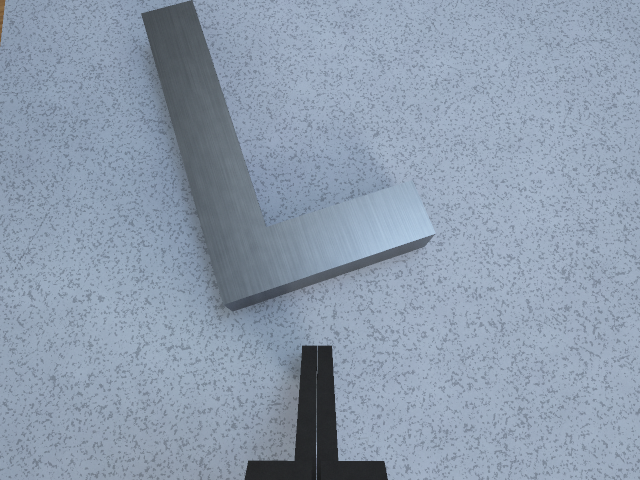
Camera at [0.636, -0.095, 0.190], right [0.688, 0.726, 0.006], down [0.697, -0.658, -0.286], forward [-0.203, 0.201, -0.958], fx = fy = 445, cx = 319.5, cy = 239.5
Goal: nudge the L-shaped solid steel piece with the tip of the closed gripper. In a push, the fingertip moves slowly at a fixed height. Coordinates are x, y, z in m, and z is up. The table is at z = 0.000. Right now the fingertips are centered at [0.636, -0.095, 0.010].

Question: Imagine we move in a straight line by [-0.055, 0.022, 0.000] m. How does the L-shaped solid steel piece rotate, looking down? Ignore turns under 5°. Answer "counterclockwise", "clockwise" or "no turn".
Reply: no turn

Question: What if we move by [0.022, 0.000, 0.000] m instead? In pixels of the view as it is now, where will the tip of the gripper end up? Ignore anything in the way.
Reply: [356, 414]
